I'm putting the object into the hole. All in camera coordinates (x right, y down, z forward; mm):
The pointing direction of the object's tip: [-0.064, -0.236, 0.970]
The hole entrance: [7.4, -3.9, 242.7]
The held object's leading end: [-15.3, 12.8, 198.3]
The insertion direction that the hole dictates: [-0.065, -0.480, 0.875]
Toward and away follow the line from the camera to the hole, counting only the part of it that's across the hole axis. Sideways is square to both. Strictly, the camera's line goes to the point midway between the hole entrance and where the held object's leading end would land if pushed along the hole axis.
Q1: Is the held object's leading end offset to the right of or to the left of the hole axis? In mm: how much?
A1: left, 25.1 mm

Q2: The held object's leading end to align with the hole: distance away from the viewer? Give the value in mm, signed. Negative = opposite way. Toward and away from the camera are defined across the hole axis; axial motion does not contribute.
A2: 8.7

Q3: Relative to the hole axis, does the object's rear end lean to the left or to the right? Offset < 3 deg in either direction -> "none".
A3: none

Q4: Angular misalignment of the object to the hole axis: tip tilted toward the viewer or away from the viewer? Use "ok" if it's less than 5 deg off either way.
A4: away
